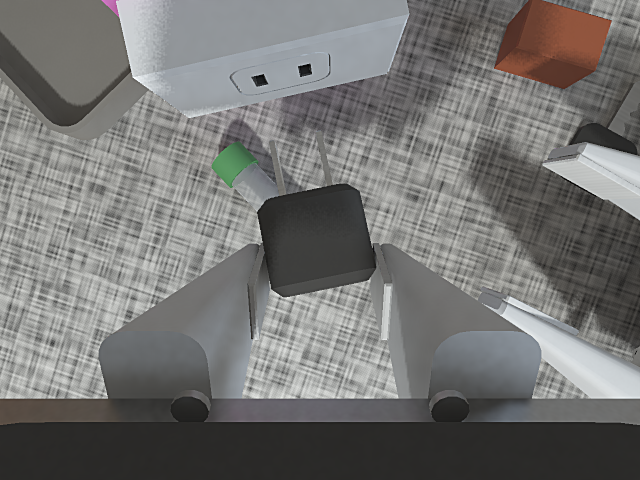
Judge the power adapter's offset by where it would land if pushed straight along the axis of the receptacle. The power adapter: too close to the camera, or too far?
Too close
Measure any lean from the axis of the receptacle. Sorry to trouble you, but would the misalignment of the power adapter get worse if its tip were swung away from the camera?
Yes
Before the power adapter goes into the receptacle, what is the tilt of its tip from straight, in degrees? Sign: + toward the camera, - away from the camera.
-9°
